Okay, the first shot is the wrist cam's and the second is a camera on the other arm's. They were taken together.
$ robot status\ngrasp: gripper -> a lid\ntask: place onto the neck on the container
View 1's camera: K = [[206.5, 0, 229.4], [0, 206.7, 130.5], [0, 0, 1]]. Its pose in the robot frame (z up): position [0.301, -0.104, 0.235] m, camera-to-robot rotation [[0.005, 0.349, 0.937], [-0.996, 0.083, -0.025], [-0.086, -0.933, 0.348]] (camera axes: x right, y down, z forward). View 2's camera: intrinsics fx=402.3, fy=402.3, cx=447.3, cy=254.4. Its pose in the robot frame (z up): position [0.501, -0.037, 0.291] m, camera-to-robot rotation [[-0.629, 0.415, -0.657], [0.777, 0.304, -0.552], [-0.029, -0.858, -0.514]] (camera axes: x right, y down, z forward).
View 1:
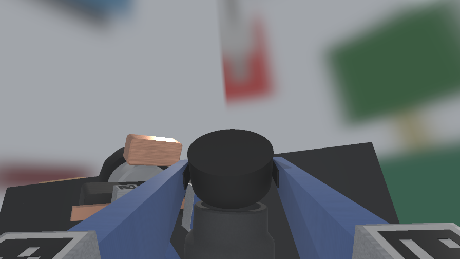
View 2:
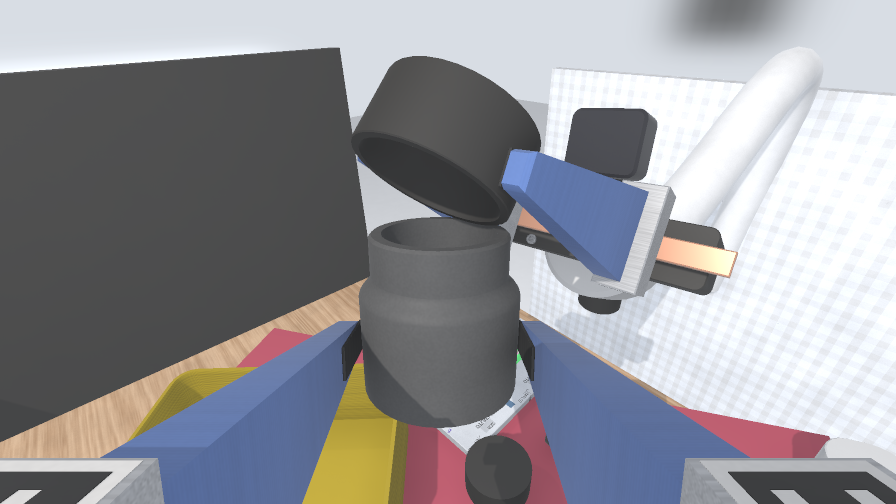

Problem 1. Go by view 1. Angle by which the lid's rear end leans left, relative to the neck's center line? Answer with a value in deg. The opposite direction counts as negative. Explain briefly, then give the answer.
Leading end at (231, 178)
20 mm back along its center line: (230, 149)
If it were straight, that would be at (232, 144)
The difference has a component of 2.1 px left
At about 1.74 px/mm, that's 2.1 / 1.74 = 1.2 mm
Its rear end leans asin(1.2 / 20) = 3° that way, so its leading end points right
Answer: +3
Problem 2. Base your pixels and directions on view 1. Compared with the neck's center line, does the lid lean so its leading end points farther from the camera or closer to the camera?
farther
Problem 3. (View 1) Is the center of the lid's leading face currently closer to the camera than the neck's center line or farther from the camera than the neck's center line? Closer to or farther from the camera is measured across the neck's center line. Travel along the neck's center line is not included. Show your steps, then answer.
View 1: leading end at (231, 178), neck at (231, 204)
View 2: leading end at (429, 184), neck at (439, 231)
Let g be the gap along the axis, d the offset away from view 1's camera, and s the offset to the right in view 1
s ≈ -0.3 mm
In view 1 it looks 14.4 mm out along the axis: 0.98 g + 0.18 d = 14.4
In view 2 it looks -2.7 mm across the axis (right is positive): -0.66 d - 0.75 s = -2.7
Solving: g = 13.9 mm, d = 4.4 mm
Answer: farther
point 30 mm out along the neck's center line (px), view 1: (233, 150)
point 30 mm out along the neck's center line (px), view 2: (438, 121)
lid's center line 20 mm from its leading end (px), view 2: (460, 122)
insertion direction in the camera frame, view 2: [0.00, 0.95, 0.30]
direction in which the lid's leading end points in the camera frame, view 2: [-0.43, 0.89, -0.16]
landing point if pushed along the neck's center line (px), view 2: (429, 234)
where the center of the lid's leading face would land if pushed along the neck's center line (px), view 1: (230, 202)
